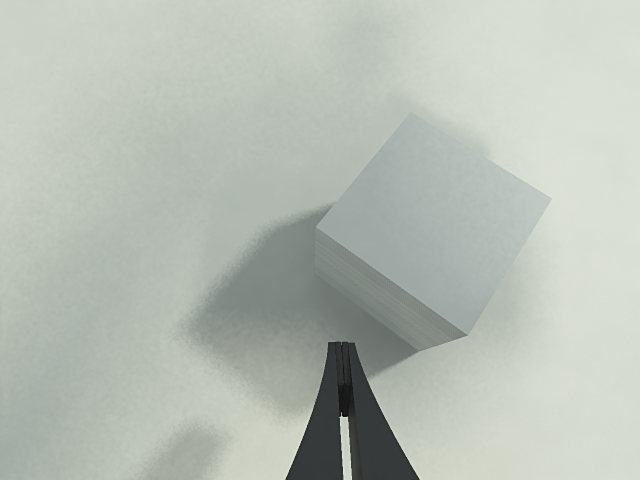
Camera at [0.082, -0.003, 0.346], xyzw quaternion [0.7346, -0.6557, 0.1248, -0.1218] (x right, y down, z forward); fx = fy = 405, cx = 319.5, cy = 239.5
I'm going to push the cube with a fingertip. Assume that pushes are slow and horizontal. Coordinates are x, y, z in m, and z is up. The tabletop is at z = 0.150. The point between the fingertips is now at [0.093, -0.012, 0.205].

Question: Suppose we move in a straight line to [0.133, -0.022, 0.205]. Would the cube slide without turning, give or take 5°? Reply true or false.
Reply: false

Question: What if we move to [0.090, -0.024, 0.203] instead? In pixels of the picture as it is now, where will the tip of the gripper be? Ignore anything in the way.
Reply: [372, 371]

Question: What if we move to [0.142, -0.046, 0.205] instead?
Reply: [440, 234]

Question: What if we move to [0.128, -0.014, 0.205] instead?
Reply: [353, 258]
